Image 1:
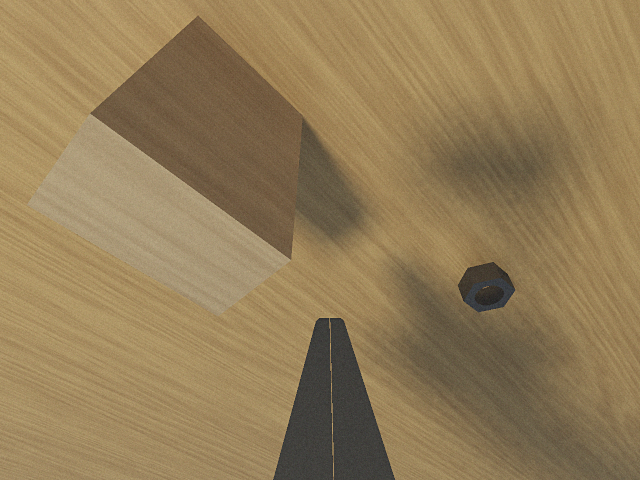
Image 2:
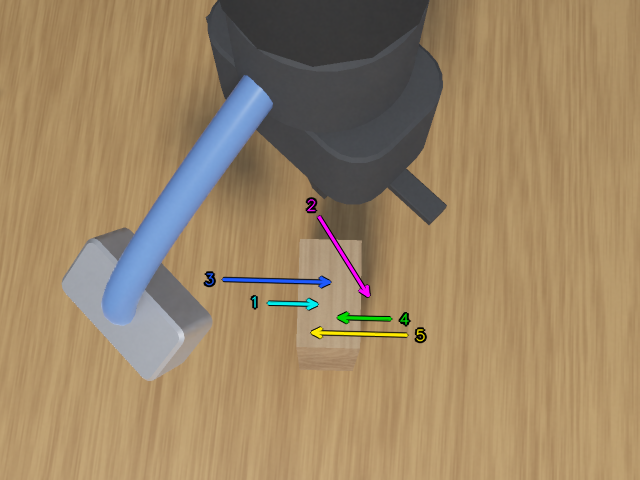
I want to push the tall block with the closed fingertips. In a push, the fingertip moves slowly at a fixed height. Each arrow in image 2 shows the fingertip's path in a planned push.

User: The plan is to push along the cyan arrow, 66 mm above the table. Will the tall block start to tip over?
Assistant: Yes
